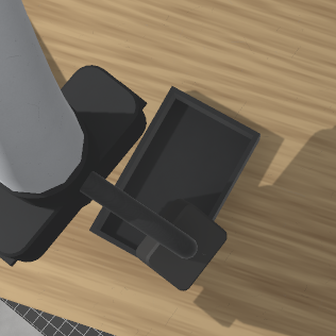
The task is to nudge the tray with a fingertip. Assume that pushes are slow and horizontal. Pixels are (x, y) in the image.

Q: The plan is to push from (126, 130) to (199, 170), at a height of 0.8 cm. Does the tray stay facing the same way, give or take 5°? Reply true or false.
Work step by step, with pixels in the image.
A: In the image, it goes mostly right.
The center of mass is at (176, 184).
The push's line passes above the center of mass.
Pushing right, above the center of mass, turns it clockwise.
Answer: false
